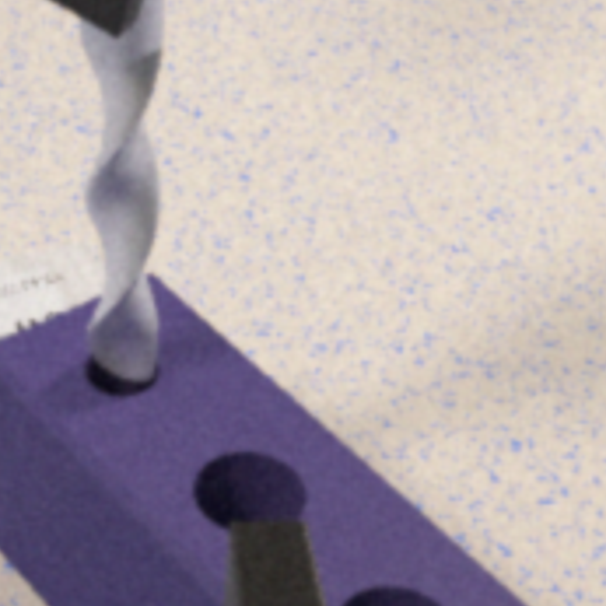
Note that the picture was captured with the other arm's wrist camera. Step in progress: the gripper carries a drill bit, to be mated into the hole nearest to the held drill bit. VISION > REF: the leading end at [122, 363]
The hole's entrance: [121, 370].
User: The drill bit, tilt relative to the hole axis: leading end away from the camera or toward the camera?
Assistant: away
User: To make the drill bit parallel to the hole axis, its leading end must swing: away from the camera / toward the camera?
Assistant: toward
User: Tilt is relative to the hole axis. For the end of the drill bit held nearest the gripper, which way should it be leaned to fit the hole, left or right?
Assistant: right
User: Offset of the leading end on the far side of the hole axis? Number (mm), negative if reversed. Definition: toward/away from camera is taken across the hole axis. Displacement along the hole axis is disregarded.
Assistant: -0.2
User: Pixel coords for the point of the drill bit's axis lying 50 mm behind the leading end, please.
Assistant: [122, 127]
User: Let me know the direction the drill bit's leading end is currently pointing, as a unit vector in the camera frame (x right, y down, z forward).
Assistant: [0.01, 0.67, 0.74]
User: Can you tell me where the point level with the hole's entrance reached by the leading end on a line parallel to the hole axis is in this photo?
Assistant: [122, 371]
